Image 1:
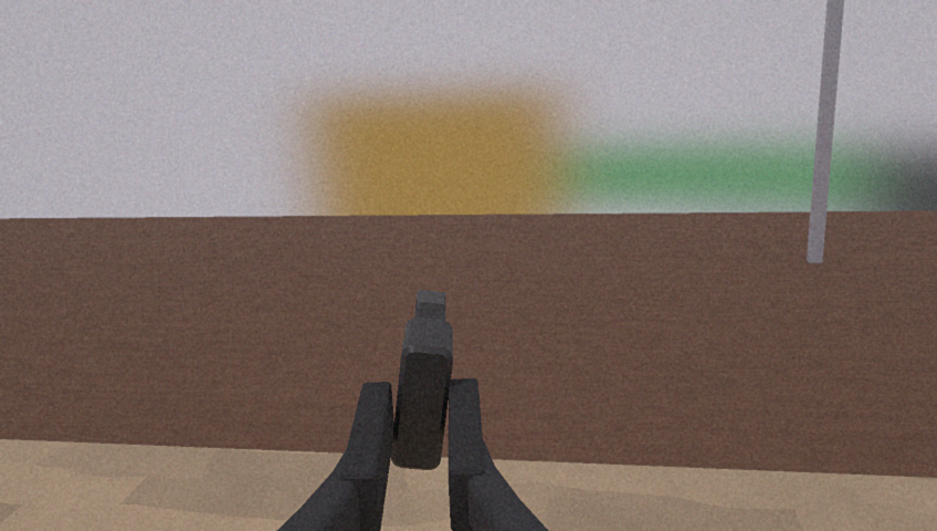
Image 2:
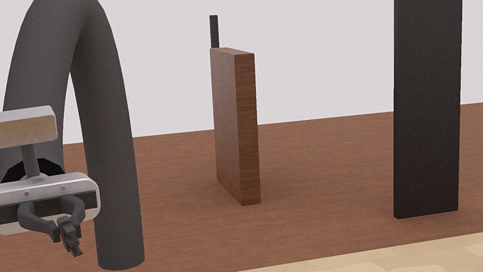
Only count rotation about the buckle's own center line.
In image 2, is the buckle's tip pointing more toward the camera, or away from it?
toward

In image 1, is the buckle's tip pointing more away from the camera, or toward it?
away

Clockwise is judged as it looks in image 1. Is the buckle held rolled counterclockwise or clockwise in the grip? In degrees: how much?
9 degrees clockwise

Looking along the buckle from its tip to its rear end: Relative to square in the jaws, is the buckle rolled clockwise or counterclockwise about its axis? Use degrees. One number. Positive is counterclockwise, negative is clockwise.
9
